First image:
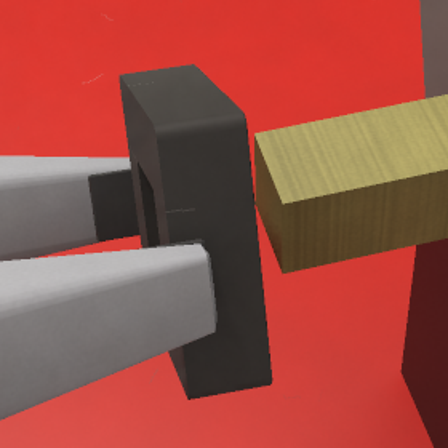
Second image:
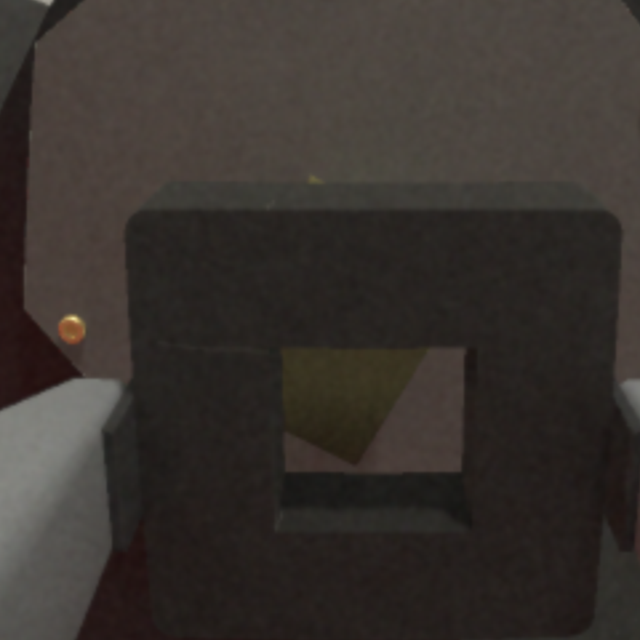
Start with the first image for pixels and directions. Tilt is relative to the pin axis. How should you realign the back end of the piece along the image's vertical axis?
Tilt it down
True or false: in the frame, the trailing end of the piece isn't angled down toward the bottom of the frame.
True
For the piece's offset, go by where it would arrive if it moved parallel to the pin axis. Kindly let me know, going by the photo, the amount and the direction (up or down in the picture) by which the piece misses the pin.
Down, 0.8 mm
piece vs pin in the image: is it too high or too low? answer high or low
low
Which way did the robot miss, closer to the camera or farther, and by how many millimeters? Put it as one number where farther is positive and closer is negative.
-6.3 mm
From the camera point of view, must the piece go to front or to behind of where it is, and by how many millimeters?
To behind, 6.3 mm
